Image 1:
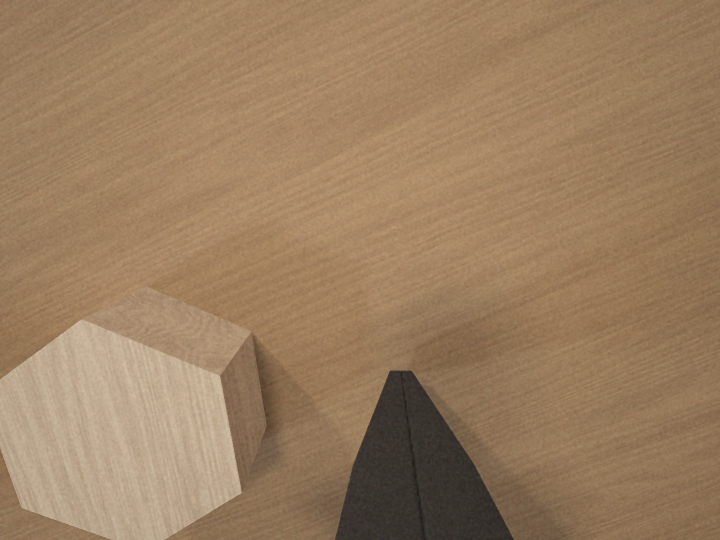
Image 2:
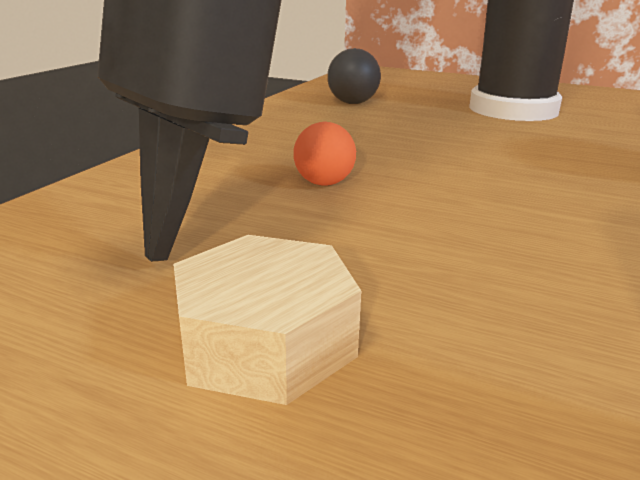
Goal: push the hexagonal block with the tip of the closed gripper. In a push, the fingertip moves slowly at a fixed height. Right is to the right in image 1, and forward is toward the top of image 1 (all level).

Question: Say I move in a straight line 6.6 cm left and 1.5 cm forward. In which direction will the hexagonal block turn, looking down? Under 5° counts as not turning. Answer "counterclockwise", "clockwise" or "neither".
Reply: counterclockwise

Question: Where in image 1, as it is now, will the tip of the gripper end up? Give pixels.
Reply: (206, 339)

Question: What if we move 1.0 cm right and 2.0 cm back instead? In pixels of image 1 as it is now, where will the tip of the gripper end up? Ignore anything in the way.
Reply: (425, 428)

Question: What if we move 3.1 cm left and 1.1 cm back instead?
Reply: (312, 405)
